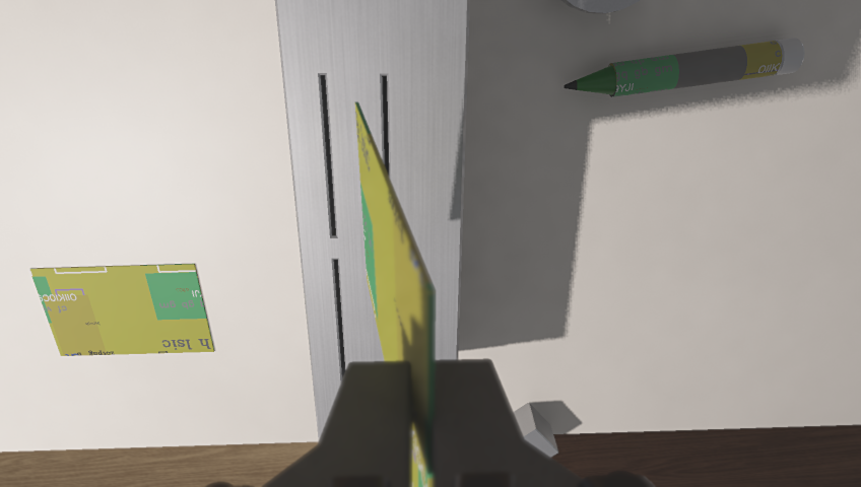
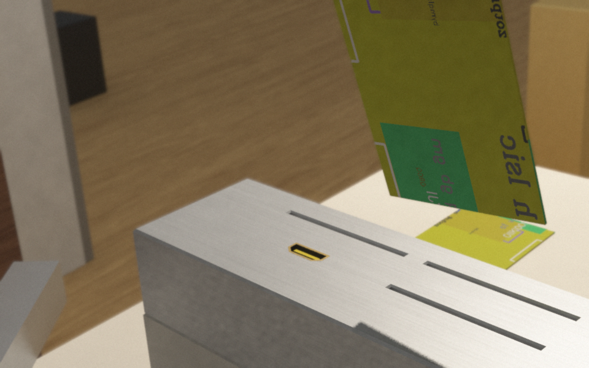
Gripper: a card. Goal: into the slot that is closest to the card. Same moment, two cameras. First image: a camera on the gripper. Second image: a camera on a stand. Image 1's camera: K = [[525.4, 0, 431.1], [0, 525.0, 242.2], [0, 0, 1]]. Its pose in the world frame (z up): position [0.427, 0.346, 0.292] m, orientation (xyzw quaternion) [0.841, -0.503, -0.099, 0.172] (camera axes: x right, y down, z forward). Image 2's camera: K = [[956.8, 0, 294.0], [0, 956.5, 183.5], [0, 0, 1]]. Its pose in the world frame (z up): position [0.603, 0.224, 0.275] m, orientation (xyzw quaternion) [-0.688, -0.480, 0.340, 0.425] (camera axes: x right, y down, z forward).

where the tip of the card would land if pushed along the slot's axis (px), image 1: (374,168)
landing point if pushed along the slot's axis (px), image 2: (462,306)
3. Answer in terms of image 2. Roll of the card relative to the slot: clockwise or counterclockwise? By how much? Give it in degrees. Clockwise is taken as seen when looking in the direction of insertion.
1° counterclockwise
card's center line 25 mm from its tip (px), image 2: (444,134)
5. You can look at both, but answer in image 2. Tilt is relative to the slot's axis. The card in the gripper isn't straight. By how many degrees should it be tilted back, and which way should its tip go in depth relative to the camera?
7°, tip toward the camera
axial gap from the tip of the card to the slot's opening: 33 mm
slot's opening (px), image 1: (386,161)
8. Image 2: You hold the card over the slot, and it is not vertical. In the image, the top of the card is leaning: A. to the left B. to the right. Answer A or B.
A
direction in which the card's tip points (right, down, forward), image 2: [0.29, 0.84, 0.46]
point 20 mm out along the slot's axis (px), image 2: (461,256)
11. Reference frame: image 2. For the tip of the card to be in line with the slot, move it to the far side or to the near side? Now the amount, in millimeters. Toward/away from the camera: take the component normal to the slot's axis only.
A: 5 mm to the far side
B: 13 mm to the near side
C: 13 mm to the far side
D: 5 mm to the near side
D
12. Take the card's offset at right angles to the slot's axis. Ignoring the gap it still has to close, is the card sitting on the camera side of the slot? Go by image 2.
No
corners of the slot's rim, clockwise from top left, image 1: (381,78), (386,78), (390,234), (386,234)
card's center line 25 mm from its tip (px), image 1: (374,242)
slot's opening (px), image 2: (460,315)
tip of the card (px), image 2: (463,209)
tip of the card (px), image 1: (362,198)
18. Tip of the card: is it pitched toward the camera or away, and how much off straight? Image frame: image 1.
Toward, 2°
